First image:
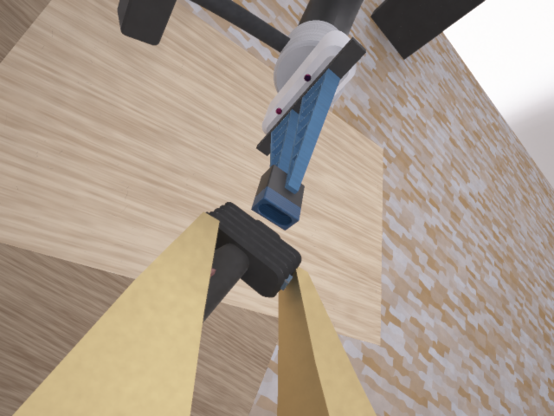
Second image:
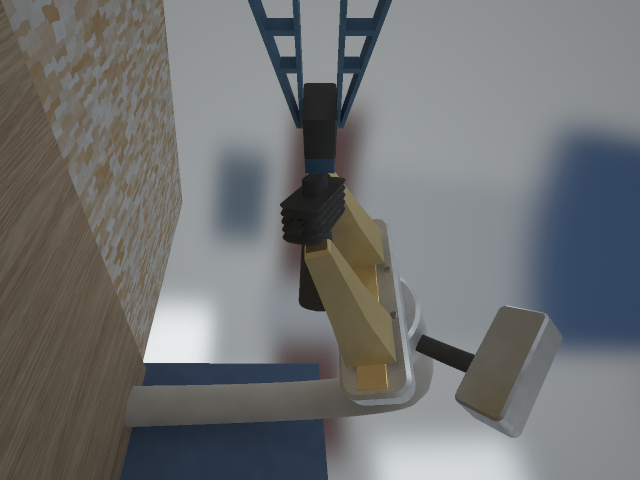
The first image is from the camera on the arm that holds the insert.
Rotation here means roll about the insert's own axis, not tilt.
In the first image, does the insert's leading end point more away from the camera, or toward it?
away
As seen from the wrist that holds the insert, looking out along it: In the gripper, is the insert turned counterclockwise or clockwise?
counterclockwise
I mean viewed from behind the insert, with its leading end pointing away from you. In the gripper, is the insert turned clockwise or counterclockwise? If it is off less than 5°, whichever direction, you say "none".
counterclockwise
